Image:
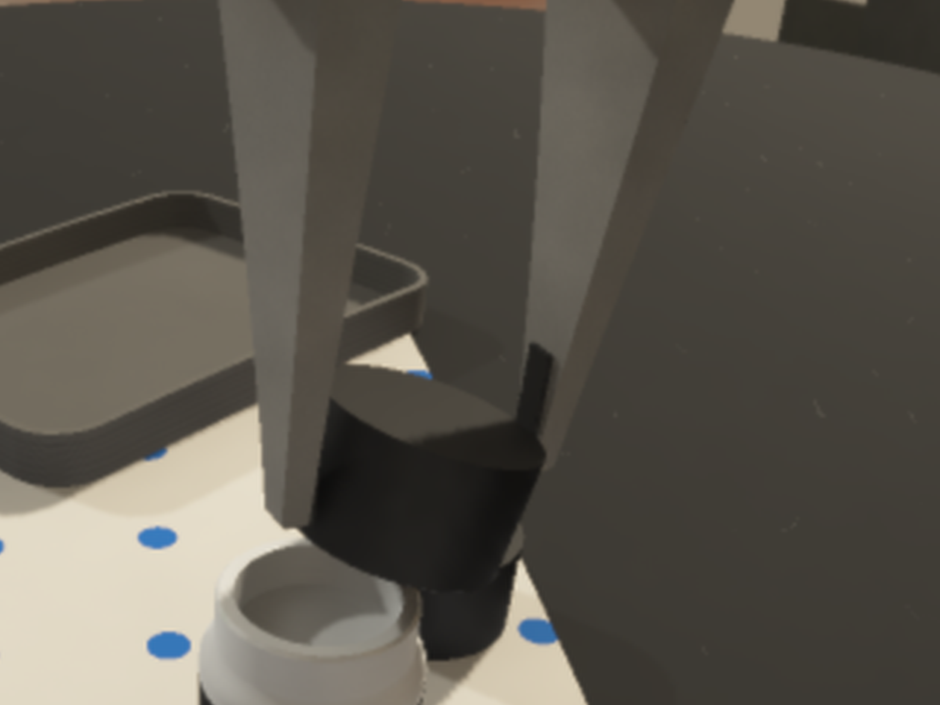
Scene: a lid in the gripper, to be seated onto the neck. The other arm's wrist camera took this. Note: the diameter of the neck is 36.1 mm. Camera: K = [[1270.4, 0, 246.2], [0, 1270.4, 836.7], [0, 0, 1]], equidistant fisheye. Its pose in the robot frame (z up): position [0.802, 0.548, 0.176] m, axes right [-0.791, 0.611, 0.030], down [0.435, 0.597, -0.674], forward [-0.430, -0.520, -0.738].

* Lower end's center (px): (390, 532)
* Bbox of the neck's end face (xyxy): [218, 537, 417, 656]
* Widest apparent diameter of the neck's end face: 199 px
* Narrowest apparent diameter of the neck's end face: 118 px
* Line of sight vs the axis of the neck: 54 deg
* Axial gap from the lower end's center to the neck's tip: 9 mm
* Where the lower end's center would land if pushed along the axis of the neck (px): (385, 572)
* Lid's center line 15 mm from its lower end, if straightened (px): (399, 459)
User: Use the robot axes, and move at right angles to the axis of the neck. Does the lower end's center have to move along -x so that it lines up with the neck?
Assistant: No
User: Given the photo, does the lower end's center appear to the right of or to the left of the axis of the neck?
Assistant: Right
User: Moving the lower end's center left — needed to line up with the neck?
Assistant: Yes
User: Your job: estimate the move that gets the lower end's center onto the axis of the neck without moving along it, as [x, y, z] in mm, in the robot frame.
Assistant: [14.0, -2.0, 0.0]
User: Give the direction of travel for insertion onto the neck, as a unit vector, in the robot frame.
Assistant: [0.00, 0.00, -1.00]
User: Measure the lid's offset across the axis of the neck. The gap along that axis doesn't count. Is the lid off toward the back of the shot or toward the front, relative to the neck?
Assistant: Toward the back
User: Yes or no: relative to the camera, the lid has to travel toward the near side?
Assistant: Yes
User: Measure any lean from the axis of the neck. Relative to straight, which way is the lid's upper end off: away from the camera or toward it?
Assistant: Its upper end is off away from the camera.
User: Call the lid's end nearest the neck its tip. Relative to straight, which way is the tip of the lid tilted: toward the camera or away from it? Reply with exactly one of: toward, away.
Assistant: toward
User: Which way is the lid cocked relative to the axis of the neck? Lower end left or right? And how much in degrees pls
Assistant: 13 deg left
